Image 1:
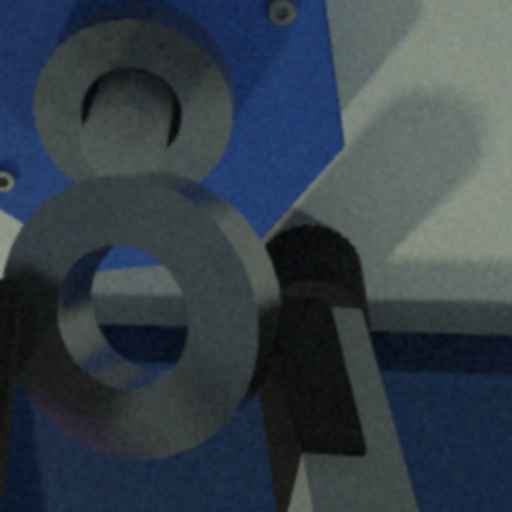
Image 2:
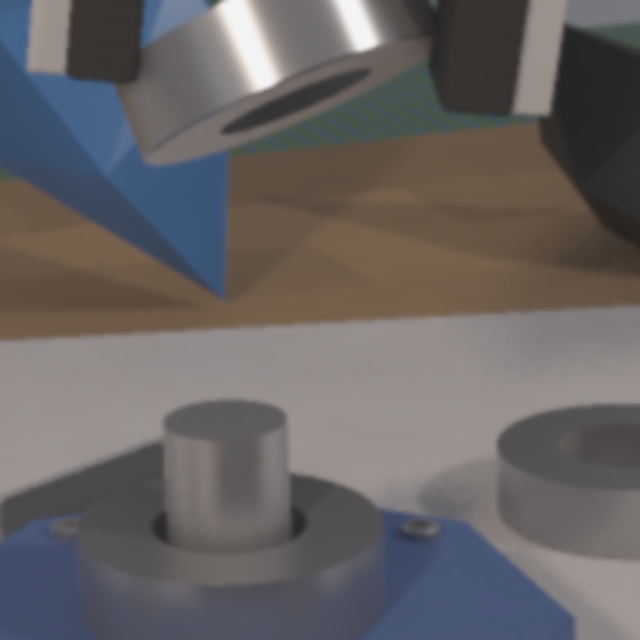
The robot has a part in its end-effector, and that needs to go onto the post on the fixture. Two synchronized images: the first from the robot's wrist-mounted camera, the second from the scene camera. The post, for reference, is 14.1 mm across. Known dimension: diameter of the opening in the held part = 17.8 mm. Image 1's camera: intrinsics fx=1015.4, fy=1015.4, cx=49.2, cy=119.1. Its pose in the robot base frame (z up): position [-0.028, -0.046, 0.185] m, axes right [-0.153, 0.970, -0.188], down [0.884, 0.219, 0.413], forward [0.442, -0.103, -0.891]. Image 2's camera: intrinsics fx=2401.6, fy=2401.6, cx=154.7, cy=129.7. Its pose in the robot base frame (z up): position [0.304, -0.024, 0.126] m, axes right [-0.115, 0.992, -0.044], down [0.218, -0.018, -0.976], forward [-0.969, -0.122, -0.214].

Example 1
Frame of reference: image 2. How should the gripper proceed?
Swing the part's back end 20° right and 20° toward the camera, pivoting on its leading end. Move the part 9.0 mm left and 3.7 mm away from the camera. Then slide it straight on.

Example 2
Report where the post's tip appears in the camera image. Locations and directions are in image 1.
(122, 145)

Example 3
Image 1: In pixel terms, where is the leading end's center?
(151, 302)

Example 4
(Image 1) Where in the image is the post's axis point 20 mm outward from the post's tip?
(105, 205)

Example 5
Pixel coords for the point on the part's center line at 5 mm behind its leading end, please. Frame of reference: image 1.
(136, 309)

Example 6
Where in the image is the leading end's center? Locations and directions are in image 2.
(295, 101)

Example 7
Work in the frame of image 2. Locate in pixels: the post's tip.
(225, 419)

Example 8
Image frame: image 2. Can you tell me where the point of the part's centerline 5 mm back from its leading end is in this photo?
(277, 59)

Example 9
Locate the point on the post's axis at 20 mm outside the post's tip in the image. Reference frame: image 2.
(218, 248)

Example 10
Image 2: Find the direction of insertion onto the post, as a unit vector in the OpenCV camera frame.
[0.04, 0.98, 0.21]

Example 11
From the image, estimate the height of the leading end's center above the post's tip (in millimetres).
37.0

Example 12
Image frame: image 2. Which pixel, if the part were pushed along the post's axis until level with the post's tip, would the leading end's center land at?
(306, 428)

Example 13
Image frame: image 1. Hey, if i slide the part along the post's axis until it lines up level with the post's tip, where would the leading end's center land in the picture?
(174, 173)

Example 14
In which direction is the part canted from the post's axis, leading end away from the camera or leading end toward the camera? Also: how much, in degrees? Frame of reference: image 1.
19° away

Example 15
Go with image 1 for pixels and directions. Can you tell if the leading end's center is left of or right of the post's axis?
right

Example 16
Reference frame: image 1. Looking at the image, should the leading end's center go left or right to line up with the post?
left
